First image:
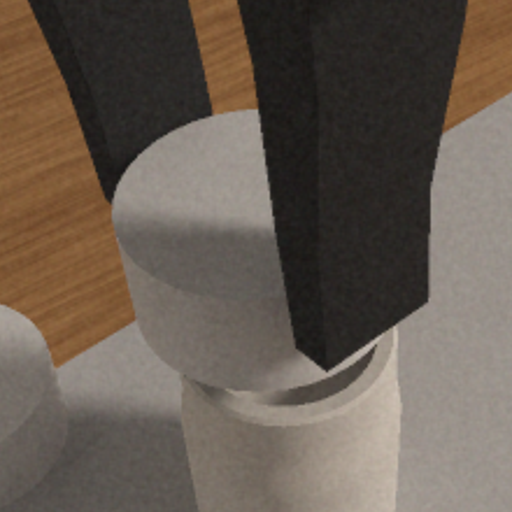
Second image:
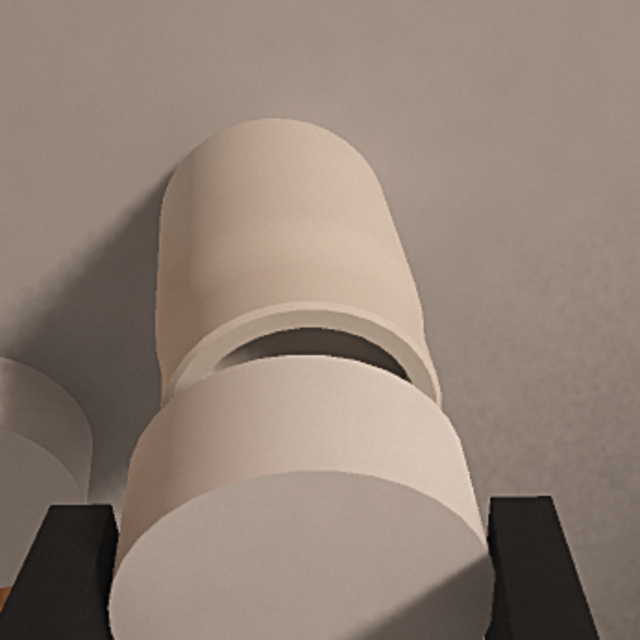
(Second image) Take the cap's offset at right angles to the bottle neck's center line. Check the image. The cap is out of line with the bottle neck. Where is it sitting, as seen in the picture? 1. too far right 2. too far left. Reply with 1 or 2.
2
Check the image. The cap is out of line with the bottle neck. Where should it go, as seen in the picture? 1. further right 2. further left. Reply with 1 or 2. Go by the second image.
1
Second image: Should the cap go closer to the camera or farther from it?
Closer
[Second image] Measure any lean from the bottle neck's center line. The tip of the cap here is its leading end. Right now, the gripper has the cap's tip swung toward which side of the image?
Right
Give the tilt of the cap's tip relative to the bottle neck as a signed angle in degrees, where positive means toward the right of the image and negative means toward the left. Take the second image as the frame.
+3°
